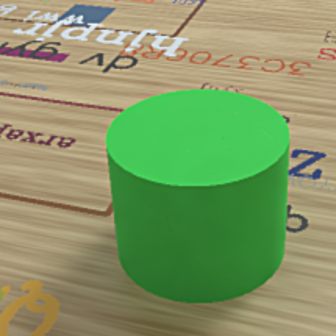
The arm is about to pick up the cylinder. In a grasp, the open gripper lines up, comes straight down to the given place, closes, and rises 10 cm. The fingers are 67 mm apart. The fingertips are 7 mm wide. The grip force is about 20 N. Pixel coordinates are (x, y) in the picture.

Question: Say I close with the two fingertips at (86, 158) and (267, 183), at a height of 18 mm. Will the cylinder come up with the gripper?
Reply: No.
